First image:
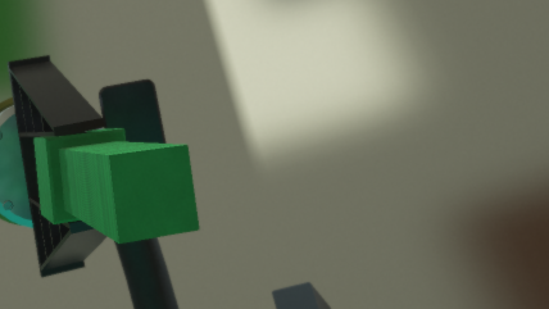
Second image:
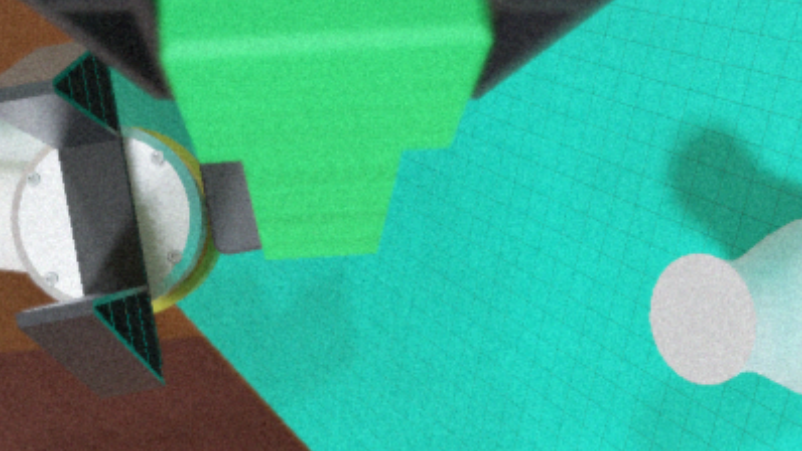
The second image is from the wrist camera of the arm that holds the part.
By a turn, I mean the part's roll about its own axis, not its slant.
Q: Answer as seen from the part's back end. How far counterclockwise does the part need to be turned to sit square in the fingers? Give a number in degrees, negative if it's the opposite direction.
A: -4
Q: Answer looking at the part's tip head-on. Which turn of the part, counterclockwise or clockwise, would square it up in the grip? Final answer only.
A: Counterclockwise
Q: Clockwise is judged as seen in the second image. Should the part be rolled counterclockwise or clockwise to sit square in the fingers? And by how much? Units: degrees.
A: Clockwise, 4 deg
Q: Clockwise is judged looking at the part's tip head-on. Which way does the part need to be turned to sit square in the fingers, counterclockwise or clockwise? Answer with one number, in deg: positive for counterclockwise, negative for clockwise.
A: 4
